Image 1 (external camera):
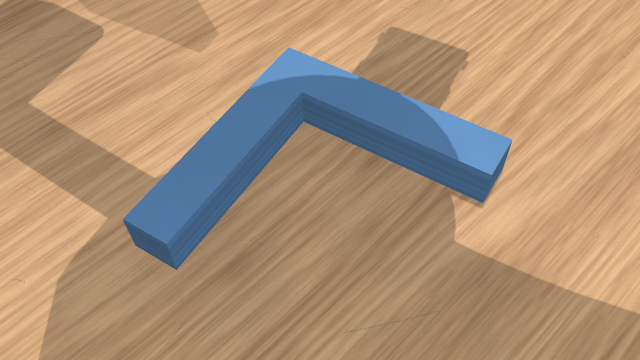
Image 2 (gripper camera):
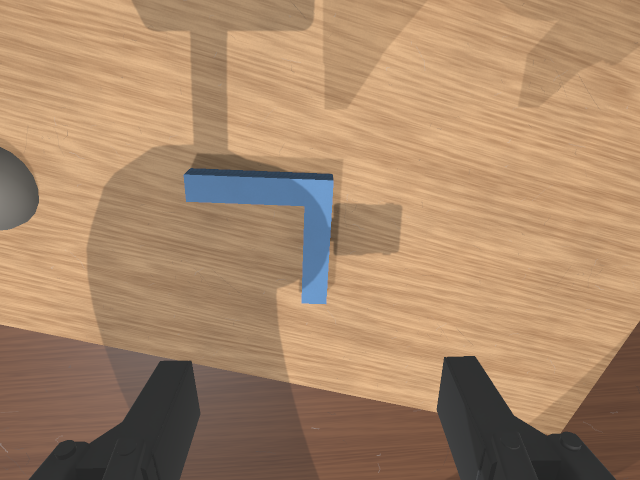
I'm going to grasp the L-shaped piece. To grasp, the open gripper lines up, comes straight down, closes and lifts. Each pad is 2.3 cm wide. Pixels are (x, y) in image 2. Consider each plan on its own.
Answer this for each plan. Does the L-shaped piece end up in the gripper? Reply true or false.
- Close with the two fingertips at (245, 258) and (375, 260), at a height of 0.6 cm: true
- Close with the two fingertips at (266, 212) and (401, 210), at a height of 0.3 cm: false
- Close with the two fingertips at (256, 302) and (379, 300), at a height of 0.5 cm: true
